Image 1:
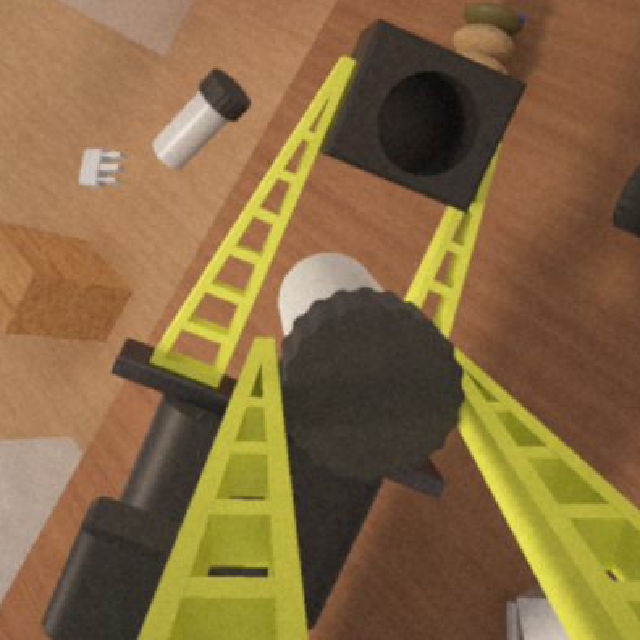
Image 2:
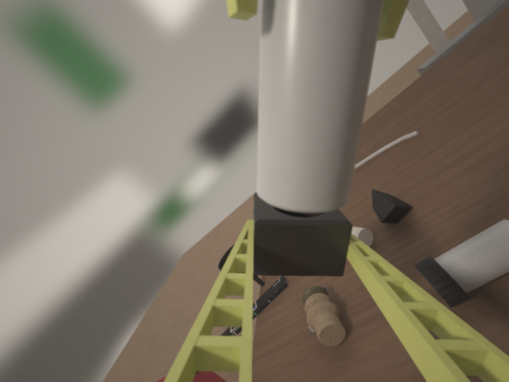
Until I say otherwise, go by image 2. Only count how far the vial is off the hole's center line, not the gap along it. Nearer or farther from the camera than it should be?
nearer
